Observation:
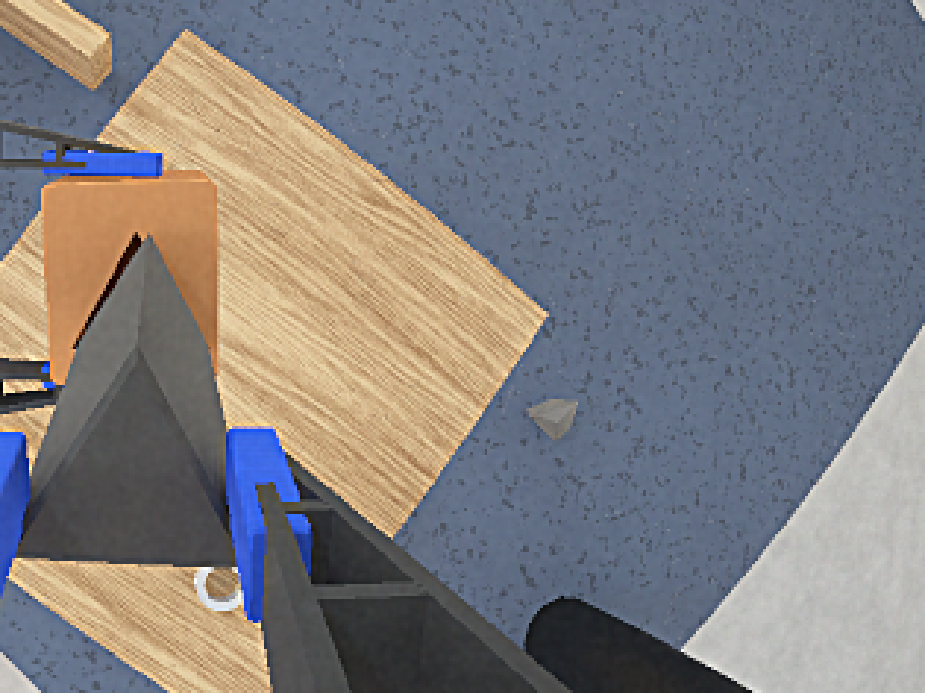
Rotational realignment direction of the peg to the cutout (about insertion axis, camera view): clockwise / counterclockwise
counterclockwise
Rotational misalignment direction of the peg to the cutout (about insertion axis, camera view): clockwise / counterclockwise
clockwise
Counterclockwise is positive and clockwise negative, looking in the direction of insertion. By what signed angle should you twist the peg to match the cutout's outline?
+4°
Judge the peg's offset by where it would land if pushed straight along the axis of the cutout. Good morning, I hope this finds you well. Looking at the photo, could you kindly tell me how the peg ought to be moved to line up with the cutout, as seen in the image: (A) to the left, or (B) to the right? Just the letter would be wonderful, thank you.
A
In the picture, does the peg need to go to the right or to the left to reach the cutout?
It needs to go to the left.
